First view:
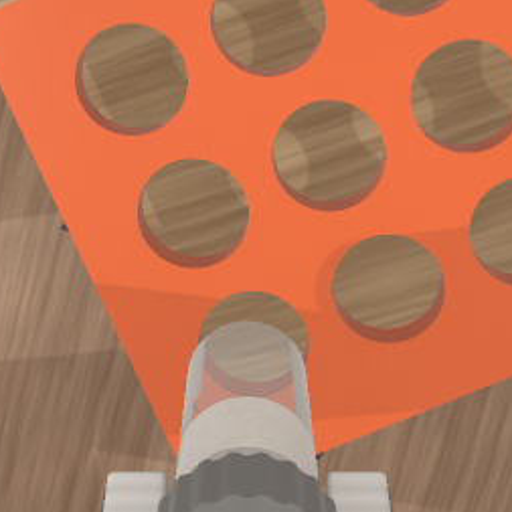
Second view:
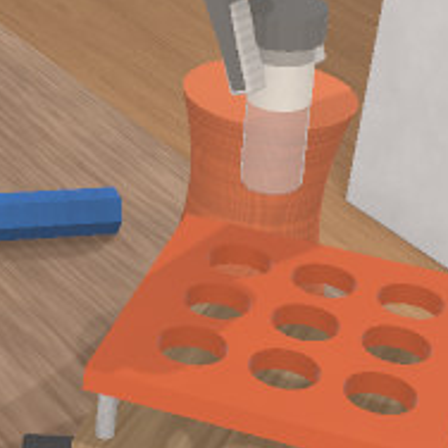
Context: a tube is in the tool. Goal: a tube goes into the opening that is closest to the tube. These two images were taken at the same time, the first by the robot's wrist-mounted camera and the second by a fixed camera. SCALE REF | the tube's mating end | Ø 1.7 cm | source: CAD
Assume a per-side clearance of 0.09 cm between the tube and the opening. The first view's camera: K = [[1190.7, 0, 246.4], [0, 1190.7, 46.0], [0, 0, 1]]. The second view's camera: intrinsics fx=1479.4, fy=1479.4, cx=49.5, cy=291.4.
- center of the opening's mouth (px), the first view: (253, 344)
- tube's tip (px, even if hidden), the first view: (246, 374)
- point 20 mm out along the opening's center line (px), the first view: (247, 393)
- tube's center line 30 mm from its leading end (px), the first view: (246, 481)
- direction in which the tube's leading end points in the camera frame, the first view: [0.00, -0.16, 0.99]
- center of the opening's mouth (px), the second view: (239, 260)
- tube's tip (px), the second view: (270, 182)
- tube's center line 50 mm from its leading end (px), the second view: (287, 10)
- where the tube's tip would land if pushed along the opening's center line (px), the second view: (257, 269)
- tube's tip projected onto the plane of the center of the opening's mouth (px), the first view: (255, 307)
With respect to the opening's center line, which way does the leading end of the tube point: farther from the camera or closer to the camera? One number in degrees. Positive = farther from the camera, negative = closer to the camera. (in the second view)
1
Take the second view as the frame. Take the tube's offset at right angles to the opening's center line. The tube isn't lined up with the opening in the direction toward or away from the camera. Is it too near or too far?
Too near
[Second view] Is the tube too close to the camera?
Yes.
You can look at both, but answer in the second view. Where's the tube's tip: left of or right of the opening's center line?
right
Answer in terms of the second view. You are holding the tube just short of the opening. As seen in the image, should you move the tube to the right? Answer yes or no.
No
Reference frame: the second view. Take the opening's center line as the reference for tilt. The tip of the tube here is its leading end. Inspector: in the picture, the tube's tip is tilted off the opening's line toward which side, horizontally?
Right
